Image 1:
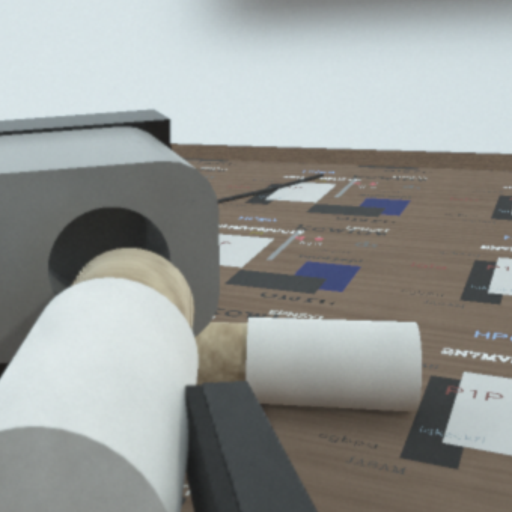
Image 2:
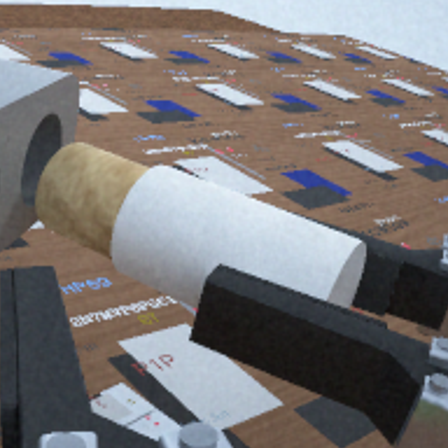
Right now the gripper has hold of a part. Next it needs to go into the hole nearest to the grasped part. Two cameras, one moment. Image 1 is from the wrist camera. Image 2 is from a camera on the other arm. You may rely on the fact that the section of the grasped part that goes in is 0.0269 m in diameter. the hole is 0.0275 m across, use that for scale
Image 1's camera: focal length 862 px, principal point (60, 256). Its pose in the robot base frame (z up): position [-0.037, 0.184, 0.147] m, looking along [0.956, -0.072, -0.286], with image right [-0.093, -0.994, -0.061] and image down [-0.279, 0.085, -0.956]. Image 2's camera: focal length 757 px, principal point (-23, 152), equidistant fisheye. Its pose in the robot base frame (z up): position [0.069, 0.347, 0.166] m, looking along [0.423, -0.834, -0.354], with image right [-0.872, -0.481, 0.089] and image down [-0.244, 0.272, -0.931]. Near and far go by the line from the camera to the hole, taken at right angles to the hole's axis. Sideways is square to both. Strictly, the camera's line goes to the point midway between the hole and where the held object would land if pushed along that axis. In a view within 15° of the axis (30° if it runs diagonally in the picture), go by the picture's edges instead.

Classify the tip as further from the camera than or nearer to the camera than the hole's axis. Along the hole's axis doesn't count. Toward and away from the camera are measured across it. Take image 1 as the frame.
further
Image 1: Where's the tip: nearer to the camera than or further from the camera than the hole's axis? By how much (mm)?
further, 8.0 mm
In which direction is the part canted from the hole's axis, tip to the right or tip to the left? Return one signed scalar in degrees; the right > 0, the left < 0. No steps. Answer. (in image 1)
15.1
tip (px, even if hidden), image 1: (131, 306)
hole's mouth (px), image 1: (109, 267)
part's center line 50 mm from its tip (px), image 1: (94, 410)
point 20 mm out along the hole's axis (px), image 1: (124, 296)
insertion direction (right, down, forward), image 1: [-0.09, -0.28, 0.96]
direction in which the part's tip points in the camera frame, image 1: [0.20, -0.28, 0.94]
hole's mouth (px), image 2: (42, 160)
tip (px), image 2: (64, 185)
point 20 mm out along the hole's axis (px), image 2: (108, 178)
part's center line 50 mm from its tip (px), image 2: (214, 249)
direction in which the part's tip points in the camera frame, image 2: [-0.70, -0.30, 0.65]
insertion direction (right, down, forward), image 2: [-0.87, -0.24, 0.42]
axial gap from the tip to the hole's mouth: 6.5 mm
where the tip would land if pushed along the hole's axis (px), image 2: (44, 179)
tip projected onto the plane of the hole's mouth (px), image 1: (126, 296)
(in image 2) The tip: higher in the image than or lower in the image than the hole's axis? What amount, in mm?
lower, 5.3 mm
